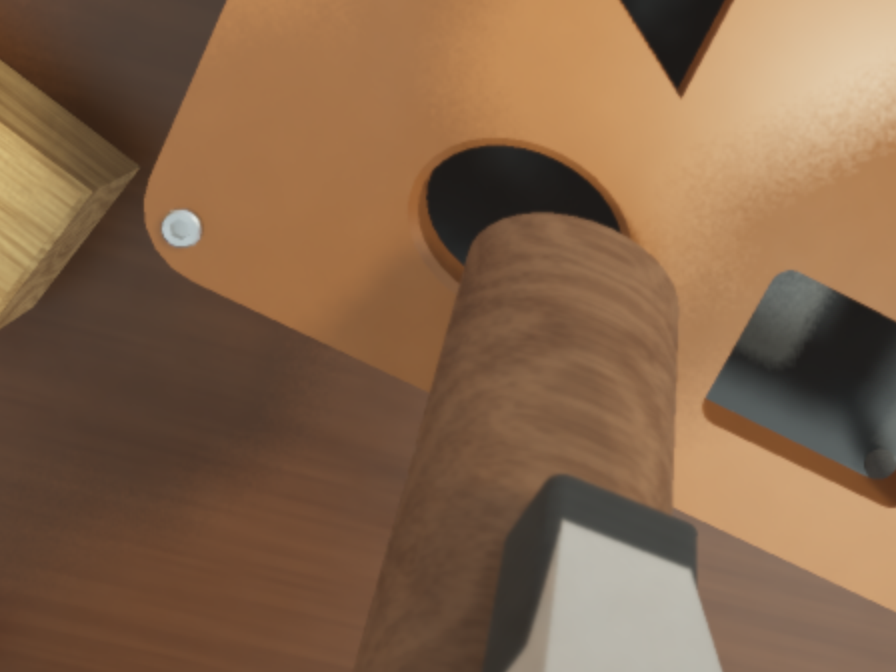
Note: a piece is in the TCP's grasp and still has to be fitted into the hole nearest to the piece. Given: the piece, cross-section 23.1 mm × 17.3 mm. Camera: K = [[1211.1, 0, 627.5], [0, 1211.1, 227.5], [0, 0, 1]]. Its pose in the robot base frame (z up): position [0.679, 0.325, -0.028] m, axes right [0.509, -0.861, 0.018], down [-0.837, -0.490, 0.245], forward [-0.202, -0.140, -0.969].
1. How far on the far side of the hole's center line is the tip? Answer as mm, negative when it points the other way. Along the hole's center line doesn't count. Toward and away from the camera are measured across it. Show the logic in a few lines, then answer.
Tip at (573, 288), hole at (520, 233)
Gap along the axis ≈ 11.3 mm
Pushed straight in, it lands at (576, 258)
Its miss has a component of 15.4 px away from the camera
Scale that way ≈ 8.55 px/mm
Offset = 15.4 / 8.55 = 1.8 mm
Answer: +1.8
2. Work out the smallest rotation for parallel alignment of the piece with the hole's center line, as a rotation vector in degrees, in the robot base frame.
[-7, 20, 0]
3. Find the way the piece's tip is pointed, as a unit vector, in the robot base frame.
[0.34, 0.12, -0.93]
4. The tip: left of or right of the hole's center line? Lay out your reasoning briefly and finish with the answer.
Tip at (573, 288), hole at (520, 233)
Gap along the axis ≈ 11.3 mm
Pushed straight in, it lands at (576, 258)
Its miss has a component of 59.2 px right
Scale that way ≈ 8.88 px/mm
Offset = 59.2 / 8.88 = 6.7 mm
Answer: right
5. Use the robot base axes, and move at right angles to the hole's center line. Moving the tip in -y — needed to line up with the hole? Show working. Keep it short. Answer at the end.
Move right ≈ -6.7 mm, along [0.34, -0.94, 0.00]
Move away from the camera ≈ -1.8 mm, along [-0.94, -0.34, 0.00]
y: -6.7 × -0.94 + -1.8 × -0.34 = 6.9 mm
Answer: no
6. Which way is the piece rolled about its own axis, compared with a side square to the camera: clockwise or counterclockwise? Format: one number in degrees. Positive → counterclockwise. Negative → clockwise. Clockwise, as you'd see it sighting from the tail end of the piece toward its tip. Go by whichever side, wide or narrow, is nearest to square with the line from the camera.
-19
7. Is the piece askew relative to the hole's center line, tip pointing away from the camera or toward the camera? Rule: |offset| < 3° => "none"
toward
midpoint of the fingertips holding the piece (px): (522, 634)
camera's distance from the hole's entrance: 13.7 cm
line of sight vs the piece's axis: 38°
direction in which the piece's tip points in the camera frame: [0.05, -0.57, 0.82]
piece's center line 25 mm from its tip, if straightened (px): (566, 374)
